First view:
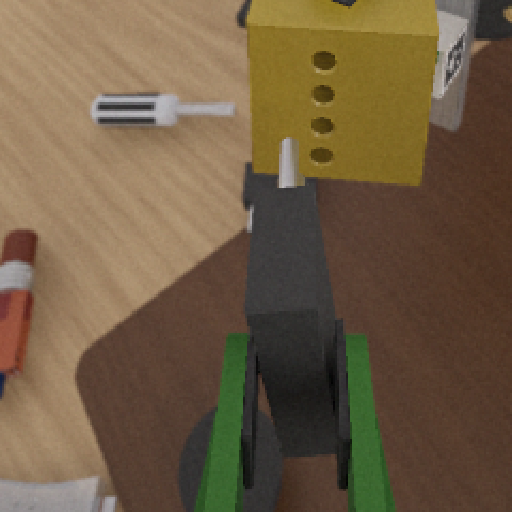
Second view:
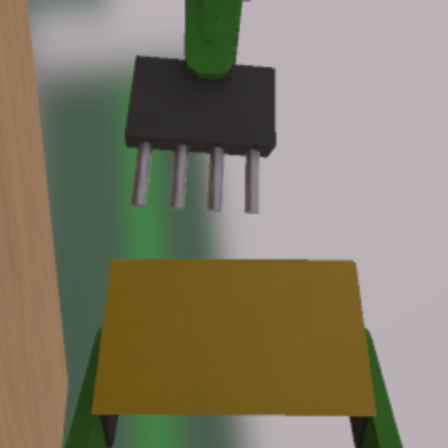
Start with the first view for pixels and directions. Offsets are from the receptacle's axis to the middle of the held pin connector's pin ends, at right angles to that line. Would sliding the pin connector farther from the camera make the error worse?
Yes

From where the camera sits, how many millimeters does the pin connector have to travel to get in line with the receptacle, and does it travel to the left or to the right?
2.8 mm, to the right

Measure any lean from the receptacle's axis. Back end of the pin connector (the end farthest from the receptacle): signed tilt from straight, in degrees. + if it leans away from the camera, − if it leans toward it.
-2°

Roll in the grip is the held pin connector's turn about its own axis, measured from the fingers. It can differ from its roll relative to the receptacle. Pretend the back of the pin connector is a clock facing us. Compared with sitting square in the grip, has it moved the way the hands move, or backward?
It has moved backward, 8°.

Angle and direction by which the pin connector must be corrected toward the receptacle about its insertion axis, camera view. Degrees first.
8° clockwise

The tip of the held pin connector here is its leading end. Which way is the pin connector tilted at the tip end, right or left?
Left
